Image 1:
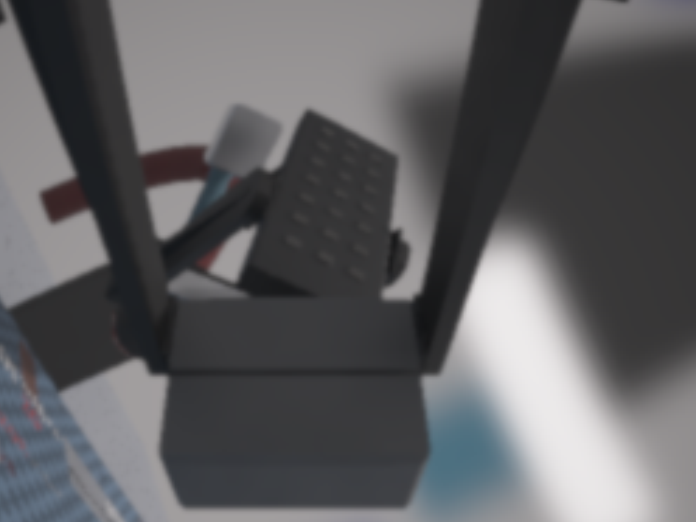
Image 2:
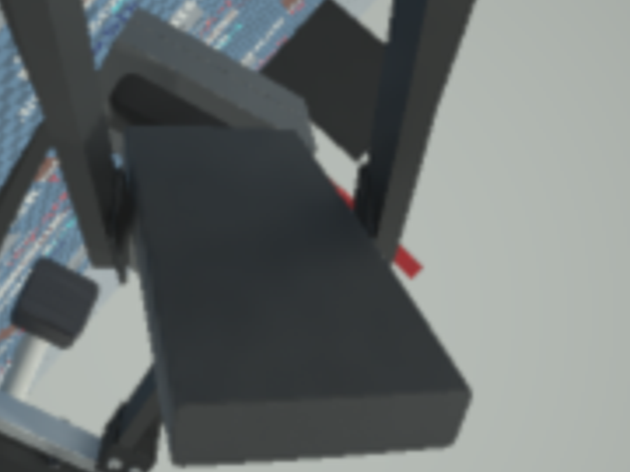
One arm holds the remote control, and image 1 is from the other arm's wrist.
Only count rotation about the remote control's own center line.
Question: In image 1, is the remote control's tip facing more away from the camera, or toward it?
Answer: Toward

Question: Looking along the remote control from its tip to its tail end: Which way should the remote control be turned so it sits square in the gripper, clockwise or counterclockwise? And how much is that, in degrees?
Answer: 7 deg clockwise

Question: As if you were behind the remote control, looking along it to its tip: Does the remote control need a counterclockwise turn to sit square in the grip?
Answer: Yes
